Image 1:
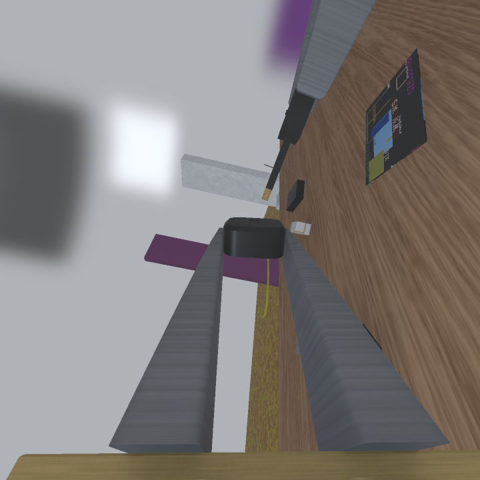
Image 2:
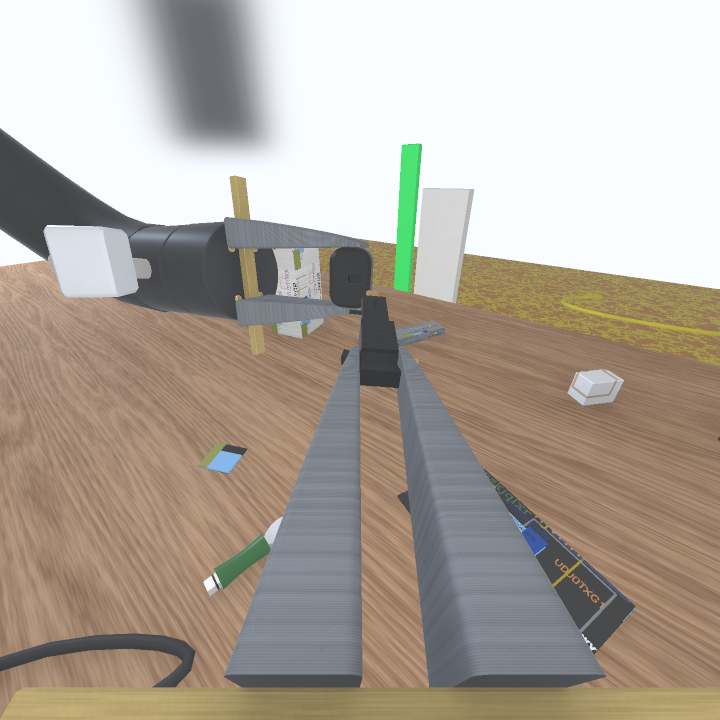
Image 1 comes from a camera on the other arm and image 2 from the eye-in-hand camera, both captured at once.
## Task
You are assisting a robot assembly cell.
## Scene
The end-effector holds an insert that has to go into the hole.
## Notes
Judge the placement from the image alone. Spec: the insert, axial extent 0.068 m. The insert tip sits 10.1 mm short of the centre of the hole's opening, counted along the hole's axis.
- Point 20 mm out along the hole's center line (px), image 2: (349, 283)
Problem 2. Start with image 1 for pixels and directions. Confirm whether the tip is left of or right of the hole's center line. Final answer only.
Right
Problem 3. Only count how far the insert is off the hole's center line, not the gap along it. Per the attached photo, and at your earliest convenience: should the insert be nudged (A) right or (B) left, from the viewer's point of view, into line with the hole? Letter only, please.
B
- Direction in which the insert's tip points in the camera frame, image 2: [0.00, -0.62, 0.78]
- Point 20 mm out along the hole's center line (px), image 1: (256, 183)
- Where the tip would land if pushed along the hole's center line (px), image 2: (374, 290)
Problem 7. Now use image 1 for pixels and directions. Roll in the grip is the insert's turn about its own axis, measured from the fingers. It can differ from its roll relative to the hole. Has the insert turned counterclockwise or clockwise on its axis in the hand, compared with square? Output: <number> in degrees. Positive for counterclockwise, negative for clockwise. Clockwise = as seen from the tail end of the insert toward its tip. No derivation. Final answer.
-4
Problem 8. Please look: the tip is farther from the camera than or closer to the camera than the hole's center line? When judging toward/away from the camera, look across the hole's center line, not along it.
Farther
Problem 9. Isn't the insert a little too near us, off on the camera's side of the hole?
No
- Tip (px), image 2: (373, 293)
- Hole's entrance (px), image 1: (254, 220)
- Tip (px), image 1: (264, 199)
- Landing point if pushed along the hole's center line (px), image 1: (263, 216)
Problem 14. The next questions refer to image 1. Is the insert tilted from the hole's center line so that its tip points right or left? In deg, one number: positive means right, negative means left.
-17
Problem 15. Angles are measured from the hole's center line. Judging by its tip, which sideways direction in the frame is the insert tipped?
Left
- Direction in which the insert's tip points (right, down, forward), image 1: [-0.34, 0.92, 0.20]
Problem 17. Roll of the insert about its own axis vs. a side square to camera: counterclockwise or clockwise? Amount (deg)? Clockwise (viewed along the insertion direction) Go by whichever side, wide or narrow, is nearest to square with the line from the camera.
Can't tell exactly from this view: somewhere between 16° clockwise and 20° counterclockwise. I'd look again from closer, or from another side.
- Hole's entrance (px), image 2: (355, 278)
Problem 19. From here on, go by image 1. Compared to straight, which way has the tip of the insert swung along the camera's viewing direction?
Toward the camera
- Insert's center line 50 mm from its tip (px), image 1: (297, 112)
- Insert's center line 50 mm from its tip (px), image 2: (377, 349)
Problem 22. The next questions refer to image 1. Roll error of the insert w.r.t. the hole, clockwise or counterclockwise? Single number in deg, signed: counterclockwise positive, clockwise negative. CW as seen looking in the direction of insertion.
-4
